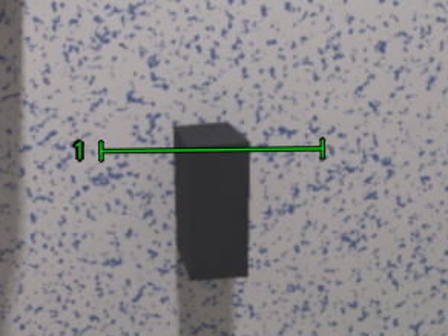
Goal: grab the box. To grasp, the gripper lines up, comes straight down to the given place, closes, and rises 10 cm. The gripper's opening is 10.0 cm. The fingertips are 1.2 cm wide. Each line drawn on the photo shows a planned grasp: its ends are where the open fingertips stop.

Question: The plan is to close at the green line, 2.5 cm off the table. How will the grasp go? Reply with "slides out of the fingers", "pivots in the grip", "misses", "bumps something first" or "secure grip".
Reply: secure grip
